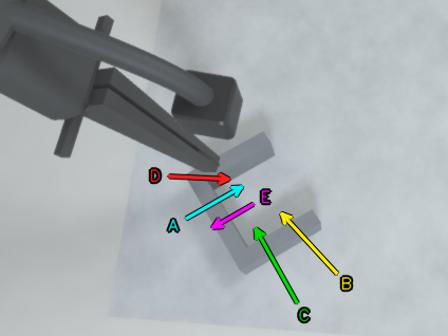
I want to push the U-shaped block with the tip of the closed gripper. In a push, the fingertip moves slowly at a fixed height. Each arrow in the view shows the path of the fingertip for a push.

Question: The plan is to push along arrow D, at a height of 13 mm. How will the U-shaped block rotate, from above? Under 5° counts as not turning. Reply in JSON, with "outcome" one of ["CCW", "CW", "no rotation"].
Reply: {"outcome": "CW"}
